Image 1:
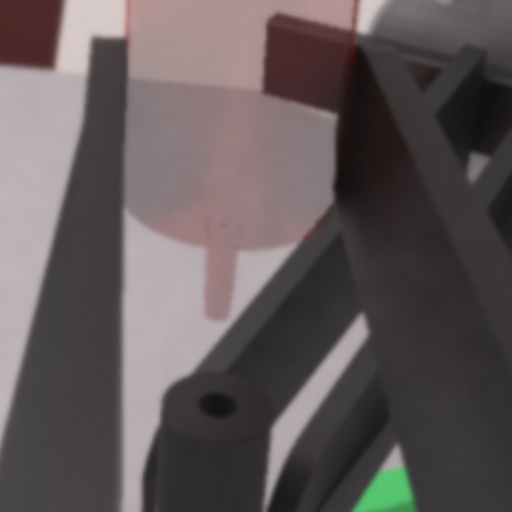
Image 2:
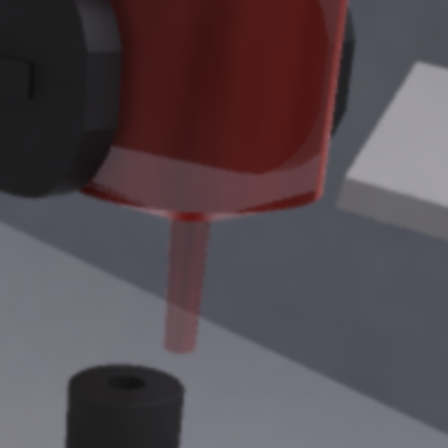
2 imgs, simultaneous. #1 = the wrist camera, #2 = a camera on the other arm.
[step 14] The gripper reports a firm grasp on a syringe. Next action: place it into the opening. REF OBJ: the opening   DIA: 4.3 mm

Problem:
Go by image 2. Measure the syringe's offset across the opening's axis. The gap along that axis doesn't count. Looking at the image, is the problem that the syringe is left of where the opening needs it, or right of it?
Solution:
It's right of it.
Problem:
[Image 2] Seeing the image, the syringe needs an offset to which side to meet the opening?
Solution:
The left
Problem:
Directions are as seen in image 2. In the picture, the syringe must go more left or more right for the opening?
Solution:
More left
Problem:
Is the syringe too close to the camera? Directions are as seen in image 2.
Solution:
Yes.
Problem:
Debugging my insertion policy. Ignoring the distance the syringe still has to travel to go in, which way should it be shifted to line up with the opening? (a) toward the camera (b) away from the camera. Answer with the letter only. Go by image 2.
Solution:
b
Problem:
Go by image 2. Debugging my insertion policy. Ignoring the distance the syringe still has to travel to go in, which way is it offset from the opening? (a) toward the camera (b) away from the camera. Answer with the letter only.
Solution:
a
